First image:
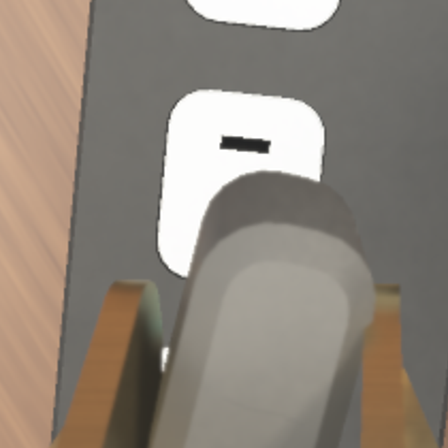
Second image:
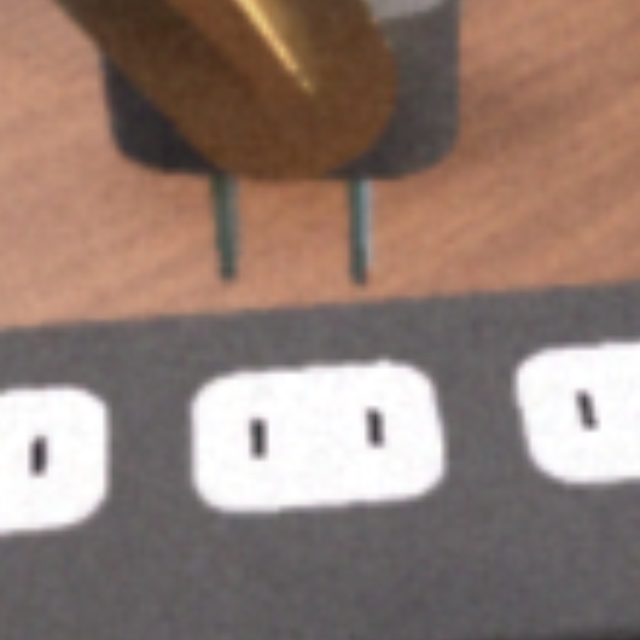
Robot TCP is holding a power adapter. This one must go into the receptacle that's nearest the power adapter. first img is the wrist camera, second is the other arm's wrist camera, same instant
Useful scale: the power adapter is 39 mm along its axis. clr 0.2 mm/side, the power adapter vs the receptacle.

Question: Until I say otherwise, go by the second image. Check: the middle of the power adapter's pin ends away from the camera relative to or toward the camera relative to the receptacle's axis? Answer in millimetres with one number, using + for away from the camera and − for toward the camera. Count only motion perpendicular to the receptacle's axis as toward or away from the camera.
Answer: -4.1

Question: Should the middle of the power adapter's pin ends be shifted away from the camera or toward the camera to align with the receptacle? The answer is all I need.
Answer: away

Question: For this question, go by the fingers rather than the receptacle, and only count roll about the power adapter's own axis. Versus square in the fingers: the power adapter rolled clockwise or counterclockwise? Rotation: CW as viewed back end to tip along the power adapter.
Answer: clockwise

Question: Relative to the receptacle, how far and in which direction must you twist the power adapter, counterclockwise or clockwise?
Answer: Twist it 8° counterclockwise.

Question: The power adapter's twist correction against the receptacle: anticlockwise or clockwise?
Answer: The twist correction is anticlockwise.

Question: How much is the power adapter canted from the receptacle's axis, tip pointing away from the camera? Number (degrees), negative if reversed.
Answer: +5

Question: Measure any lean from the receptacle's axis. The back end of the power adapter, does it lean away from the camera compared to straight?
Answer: No

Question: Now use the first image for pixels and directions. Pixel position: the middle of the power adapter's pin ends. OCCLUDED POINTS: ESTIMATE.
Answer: x=253, y=262

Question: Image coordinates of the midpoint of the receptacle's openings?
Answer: x=240, y=189

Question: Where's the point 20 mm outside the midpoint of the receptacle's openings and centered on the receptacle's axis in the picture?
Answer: x=225, y=233

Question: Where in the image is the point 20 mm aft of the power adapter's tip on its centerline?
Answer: x=256, y=328

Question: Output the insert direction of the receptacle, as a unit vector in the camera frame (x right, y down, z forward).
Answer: [-0.03, -0.11, 0.99]

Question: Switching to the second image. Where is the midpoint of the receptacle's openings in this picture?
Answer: x=316, y=432

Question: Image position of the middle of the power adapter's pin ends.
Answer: x=296, y=265

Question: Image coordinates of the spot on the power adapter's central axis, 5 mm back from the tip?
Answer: x=293, y=227

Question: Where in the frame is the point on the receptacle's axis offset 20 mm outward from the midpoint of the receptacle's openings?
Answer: x=308, y=289

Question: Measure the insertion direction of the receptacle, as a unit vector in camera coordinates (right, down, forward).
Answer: [-0.01, 0.78, 0.63]

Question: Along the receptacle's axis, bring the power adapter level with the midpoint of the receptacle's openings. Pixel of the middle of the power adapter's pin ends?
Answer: x=308, y=459

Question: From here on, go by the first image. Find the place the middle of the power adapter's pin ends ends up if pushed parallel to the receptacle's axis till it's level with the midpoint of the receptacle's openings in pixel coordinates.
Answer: x=269, y=200

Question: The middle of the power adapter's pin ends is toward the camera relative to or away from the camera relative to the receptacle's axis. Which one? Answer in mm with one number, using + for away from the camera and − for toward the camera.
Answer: +0.3
